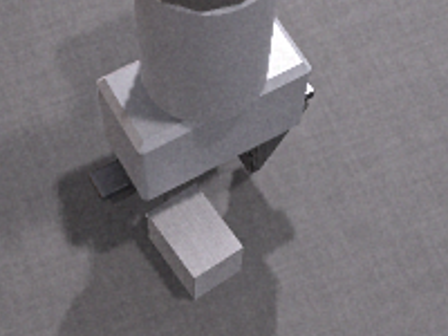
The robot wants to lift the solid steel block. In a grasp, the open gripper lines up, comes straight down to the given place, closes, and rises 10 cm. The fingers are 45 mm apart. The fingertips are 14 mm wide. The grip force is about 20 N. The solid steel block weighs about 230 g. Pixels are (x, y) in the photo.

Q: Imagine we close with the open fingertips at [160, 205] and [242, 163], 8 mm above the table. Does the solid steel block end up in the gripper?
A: No.
